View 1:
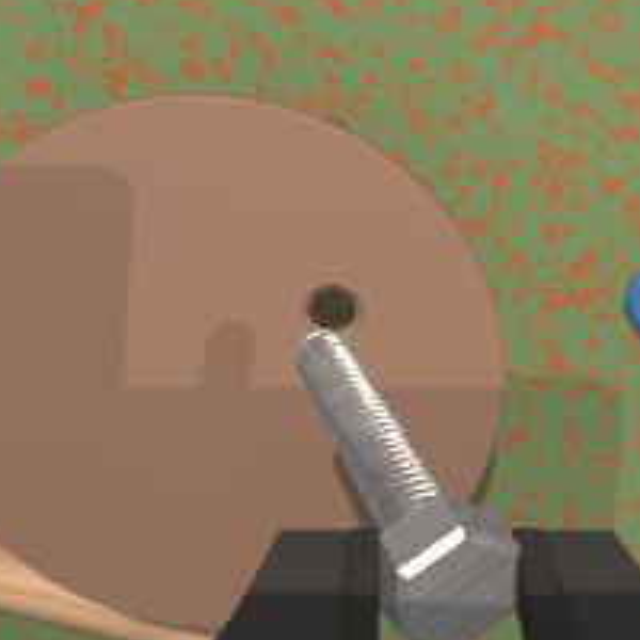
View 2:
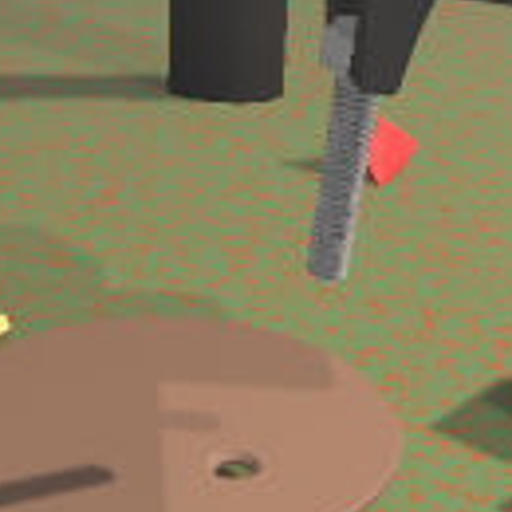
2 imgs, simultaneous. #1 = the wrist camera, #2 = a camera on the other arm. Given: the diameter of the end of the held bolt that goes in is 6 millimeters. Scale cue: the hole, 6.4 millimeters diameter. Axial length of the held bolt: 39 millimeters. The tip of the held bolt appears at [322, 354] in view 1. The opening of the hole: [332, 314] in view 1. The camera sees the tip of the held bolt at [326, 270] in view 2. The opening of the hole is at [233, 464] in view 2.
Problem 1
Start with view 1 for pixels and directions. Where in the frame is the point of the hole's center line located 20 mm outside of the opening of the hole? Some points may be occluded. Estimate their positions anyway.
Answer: [324, 389]
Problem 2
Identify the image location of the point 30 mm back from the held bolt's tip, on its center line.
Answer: [418, 522]
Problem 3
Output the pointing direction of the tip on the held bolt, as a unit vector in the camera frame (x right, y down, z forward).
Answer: [-0.30, -0.29, 0.91]
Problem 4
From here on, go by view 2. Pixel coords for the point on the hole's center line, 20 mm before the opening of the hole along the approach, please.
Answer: [239, 351]
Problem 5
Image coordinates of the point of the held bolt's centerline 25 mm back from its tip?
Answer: [351, 125]
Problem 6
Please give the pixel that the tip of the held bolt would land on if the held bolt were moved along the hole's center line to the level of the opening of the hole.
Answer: [307, 467]
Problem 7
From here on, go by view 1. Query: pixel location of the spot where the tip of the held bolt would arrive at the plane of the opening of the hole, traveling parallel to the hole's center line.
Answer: [335, 232]
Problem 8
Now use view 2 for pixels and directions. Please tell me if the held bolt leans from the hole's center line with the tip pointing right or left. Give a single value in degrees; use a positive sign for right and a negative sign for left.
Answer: -3
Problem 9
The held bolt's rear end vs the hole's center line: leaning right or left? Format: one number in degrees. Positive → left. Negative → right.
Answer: -3
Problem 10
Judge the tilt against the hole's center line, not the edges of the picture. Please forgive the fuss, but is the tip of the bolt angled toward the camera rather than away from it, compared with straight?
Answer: No
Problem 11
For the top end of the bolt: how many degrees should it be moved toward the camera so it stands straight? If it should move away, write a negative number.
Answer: -17°
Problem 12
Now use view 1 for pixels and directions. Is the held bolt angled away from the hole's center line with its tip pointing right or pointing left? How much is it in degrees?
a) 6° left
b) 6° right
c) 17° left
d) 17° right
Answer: c
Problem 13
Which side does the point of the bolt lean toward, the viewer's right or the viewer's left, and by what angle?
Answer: The viewer's left, 17°
